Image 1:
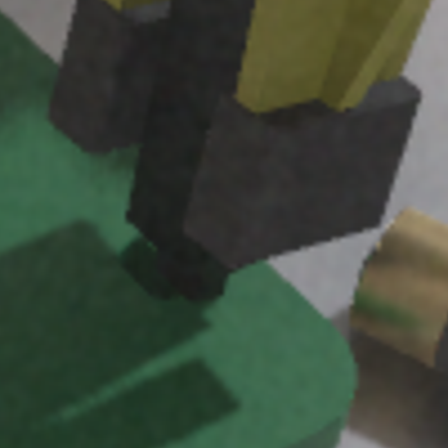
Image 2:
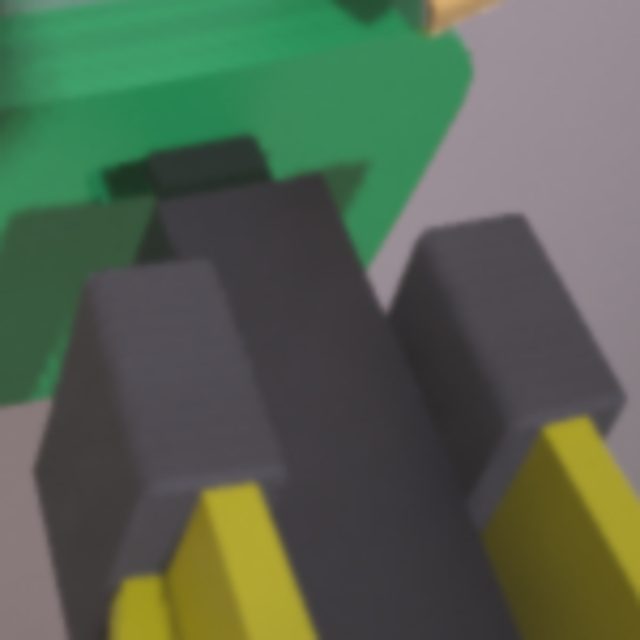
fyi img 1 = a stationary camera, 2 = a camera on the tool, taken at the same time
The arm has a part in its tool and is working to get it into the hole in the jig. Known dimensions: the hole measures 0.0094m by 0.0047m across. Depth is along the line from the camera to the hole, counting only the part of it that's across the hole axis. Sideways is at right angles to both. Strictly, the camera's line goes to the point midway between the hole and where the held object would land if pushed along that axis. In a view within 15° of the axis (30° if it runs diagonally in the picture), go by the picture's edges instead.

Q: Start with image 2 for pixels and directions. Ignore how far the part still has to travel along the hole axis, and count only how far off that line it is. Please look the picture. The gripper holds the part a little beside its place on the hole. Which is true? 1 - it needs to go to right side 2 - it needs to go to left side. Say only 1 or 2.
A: 2

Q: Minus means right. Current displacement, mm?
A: -3.6 mm

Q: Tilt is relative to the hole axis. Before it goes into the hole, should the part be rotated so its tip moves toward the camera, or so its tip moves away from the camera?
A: It should be rotated so its tip moves toward the camera.

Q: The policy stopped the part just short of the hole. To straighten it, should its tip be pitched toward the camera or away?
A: Its tip should be pitched toward the camera.

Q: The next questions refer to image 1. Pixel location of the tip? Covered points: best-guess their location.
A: [185, 280]

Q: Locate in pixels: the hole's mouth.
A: [152, 269]

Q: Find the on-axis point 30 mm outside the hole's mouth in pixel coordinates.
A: [199, 62]

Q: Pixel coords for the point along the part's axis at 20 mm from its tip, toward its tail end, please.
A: [217, 139]

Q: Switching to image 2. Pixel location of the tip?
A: [195, 157]

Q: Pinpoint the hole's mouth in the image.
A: [147, 176]

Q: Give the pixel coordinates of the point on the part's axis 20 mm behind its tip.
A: [289, 397]

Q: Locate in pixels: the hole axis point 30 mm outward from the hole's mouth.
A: [289, 555]

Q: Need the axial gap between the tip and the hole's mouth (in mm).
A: 0.3

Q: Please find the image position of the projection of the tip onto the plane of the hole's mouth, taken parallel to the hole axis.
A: [194, 154]

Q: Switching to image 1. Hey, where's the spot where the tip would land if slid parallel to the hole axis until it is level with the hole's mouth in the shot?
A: [184, 282]
